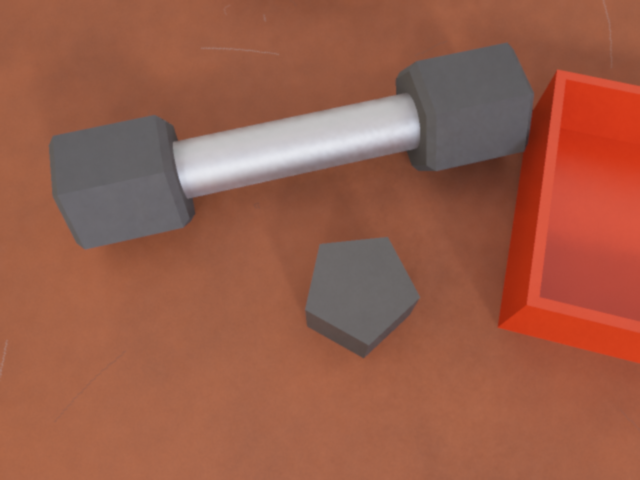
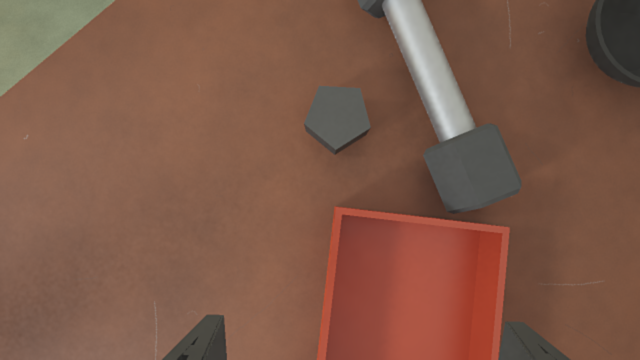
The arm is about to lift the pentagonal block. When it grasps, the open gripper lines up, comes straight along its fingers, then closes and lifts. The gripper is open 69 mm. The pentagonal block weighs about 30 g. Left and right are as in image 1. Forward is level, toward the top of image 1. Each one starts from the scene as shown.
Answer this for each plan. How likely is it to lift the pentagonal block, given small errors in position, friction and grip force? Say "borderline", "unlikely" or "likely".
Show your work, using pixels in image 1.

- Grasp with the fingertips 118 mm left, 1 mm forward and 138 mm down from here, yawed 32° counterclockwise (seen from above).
Open fingertips: [255, 228] and [324, 401]
Their height above the table: 31 mm
Way in: clear.
Between the pads: nothing. They close 2 mm short of it.
Answer: unlikely

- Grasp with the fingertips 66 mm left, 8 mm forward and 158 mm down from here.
Open fingertips: [411, 393] and [427, 226]
Their height above the table: 12 mm
Way in: clear.
The fingers overlap it by 13 mm from their tips.
They meet a corner or a slope.
That's too steep for friction to hold.
Answer: unlikely

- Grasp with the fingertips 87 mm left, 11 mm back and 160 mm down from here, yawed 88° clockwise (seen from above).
Open fingertips: [280, 344] and [457, 365]
Their height above the table: 9 mm
Way in: clear.
The fingers overlap it by 17 mm from their tips.
They only catch its edge, so the first finger pushes it aside.
Answer: unlikely
